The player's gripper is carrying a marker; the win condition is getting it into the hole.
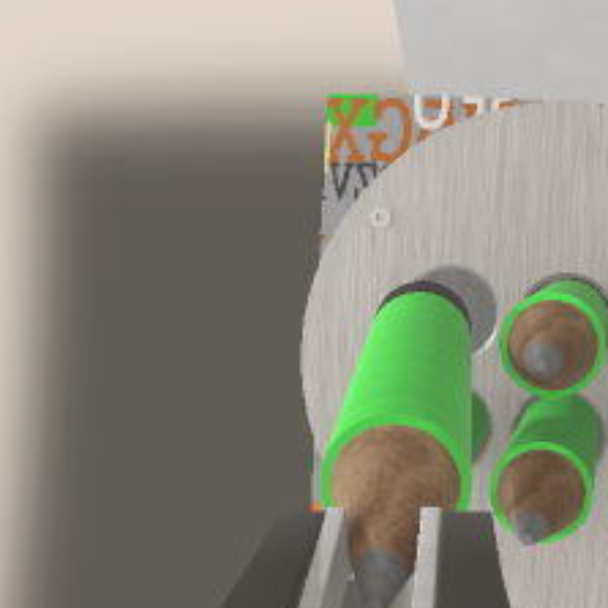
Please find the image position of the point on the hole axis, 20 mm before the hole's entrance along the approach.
(436, 319)
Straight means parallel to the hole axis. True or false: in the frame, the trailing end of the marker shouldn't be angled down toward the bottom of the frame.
True
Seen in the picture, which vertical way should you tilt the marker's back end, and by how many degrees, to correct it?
Up, 10°
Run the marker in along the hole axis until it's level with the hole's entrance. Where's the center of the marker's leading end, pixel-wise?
(453, 313)
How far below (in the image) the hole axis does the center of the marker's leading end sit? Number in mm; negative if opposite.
0.0
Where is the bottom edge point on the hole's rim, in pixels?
(451, 358)
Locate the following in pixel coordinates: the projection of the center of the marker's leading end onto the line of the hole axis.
(419, 326)
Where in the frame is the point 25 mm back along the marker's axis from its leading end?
(416, 363)
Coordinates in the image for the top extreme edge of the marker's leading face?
(422, 284)
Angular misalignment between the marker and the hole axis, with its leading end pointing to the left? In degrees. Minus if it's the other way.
8
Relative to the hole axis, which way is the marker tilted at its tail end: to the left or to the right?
Right
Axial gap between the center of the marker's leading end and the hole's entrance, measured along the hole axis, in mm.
Hard to tell when looking along the axis: probably 19 to 44 mm. A look from the side would help.
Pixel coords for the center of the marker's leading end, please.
(422, 326)
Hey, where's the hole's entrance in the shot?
(450, 313)
